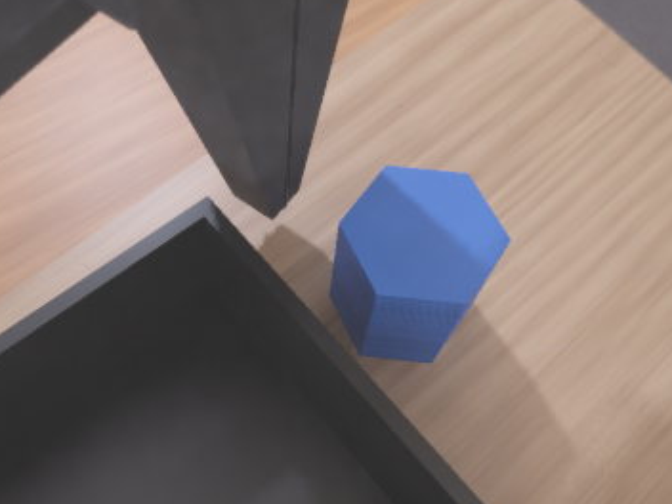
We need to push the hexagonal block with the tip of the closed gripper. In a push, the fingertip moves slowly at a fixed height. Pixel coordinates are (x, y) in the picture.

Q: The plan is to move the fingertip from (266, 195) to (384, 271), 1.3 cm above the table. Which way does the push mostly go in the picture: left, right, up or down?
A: right

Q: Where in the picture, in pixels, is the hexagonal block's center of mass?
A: (410, 270)

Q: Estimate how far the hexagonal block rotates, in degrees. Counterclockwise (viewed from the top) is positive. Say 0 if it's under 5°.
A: 0
